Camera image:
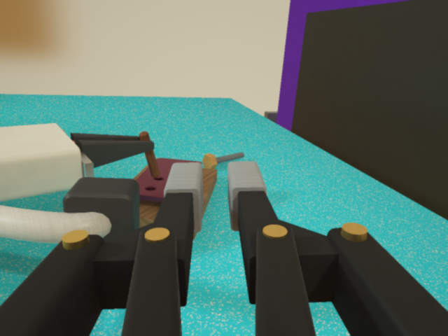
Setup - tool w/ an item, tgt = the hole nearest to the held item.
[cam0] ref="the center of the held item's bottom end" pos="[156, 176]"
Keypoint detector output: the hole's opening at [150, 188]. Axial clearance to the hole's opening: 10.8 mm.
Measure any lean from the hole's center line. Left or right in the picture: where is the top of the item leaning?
Left
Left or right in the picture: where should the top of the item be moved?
Right
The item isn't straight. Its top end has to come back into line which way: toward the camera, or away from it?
away
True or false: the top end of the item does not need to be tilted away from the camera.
False
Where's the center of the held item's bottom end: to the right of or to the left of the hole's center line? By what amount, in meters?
0.005 m right
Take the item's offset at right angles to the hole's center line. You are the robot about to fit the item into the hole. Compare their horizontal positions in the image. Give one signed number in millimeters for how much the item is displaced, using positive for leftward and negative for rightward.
-5 mm
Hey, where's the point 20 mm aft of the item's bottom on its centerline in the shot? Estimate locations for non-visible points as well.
[150, 156]
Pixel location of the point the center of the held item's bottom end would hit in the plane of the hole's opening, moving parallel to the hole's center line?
[156, 187]
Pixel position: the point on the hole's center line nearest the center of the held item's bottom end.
[150, 177]
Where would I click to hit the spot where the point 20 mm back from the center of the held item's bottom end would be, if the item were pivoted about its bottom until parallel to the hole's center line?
[155, 154]
